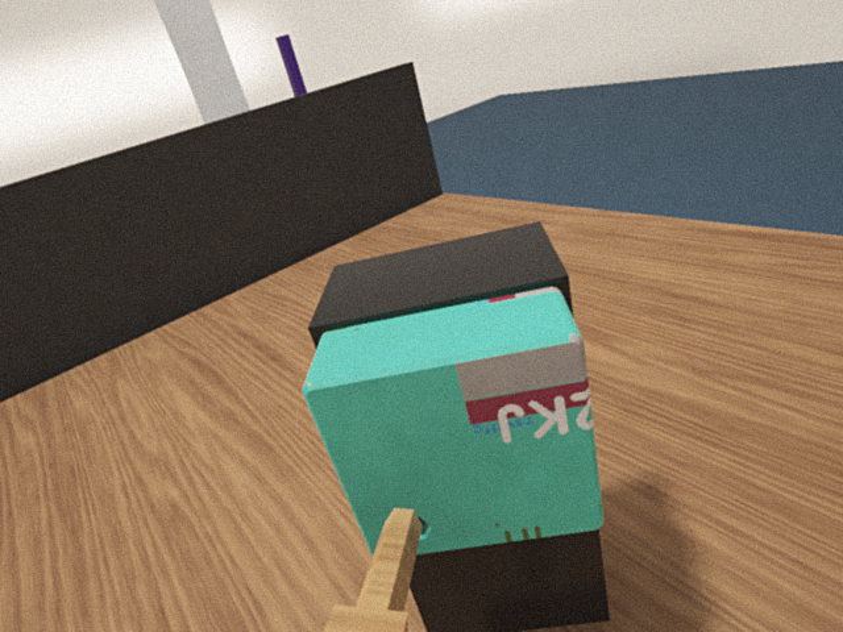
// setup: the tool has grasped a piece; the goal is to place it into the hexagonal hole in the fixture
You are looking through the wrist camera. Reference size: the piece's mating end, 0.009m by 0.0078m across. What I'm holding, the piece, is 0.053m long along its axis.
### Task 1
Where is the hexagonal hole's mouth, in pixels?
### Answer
(411, 528)

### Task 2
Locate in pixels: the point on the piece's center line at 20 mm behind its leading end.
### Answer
(389, 576)

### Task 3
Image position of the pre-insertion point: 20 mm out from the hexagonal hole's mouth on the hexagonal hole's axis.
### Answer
(408, 600)

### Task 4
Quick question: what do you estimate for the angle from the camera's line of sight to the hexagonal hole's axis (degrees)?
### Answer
50

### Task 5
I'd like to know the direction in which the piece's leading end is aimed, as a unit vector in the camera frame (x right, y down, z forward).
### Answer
[0.12, -0.16, 0.98]

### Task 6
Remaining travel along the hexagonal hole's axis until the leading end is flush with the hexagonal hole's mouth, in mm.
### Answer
8.5 mm

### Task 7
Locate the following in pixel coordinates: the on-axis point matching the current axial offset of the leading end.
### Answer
(410, 556)

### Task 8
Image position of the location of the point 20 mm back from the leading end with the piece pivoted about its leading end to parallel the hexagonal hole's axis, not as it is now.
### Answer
(398, 602)

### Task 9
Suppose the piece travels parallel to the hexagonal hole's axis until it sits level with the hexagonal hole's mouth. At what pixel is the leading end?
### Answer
(405, 495)

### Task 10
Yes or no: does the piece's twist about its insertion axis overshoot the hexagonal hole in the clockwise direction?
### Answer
Yes

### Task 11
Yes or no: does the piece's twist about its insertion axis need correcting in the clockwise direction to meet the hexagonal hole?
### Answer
No

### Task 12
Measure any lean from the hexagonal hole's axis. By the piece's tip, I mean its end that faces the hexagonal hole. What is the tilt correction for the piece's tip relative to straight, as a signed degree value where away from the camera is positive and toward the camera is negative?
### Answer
-19°

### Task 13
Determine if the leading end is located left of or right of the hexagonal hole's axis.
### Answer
left

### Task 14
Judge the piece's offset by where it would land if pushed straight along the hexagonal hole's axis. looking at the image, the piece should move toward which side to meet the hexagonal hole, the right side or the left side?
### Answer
the right side

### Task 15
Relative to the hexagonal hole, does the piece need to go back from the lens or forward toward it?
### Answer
Back from the lens, 12.1 mm.

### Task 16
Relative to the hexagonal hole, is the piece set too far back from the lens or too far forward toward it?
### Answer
Too far forward toward the lens, 12.1 mm.

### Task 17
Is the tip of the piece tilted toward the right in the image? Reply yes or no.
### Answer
yes

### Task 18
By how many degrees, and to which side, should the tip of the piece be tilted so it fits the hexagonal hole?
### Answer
7° to the left
